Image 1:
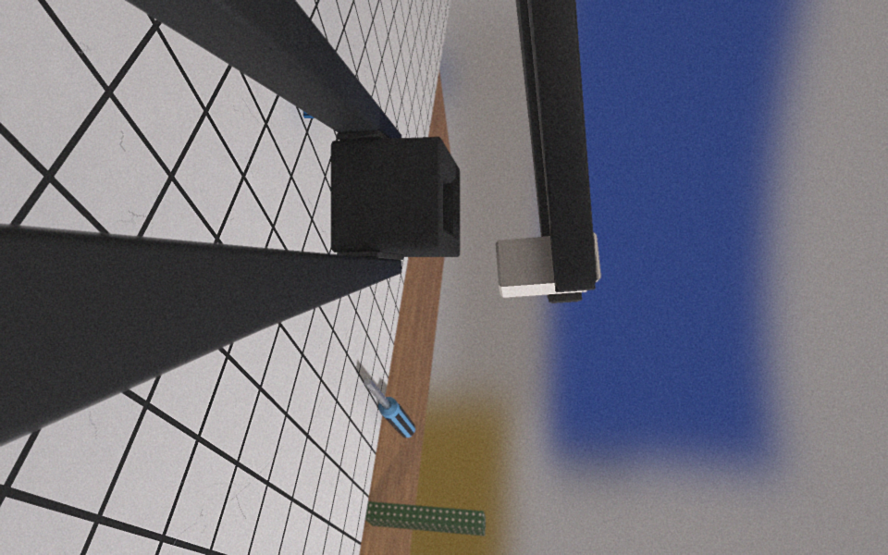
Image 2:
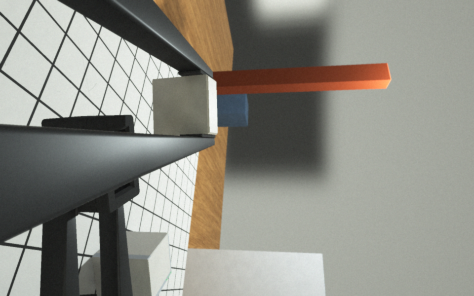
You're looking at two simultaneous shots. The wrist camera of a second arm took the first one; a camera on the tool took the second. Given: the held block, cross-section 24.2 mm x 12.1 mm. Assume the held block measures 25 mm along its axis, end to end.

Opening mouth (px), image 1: (451, 204)
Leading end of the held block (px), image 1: (498, 271)
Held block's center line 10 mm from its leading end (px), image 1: (534, 268)
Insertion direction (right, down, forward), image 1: [-0.99, 0.00, 0.15]
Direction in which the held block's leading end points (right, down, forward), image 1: [-0.99, 0.08, 0.12]
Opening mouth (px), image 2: (122, 160)
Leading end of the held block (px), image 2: (158, 109)
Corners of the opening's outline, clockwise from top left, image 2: (110, 132), (127, 128), (133, 185), (116, 194)
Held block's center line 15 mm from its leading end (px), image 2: (190, 107)
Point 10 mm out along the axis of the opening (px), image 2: (145, 160)
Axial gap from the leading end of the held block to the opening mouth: 10.3 mm
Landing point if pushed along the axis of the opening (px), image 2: (137, 109)
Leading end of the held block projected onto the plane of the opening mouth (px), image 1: (461, 271)
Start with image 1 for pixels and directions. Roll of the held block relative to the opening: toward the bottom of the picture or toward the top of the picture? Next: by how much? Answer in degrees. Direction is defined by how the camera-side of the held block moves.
9° up
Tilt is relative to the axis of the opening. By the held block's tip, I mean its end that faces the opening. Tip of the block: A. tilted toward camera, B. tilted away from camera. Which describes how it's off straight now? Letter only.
A
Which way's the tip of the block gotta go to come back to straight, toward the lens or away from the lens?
Away
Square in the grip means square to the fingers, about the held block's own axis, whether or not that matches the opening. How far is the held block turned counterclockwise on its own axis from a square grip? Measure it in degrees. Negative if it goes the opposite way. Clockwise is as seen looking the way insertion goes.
0
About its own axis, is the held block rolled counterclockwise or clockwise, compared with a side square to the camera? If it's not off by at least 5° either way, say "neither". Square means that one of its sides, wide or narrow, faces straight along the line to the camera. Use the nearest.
Clockwise
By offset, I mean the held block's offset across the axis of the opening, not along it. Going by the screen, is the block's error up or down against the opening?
The error is down on the screen.
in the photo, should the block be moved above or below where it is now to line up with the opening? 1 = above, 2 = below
1
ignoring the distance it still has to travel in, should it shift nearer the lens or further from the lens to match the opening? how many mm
nearer the lens, 19.0 mm
